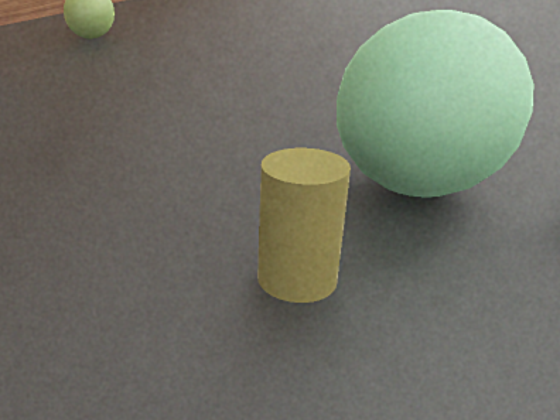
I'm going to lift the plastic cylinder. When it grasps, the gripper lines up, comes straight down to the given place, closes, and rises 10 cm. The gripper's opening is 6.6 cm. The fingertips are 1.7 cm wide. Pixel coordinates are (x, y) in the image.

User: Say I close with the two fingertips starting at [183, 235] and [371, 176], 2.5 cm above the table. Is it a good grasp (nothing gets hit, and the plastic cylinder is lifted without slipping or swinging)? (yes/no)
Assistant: yes
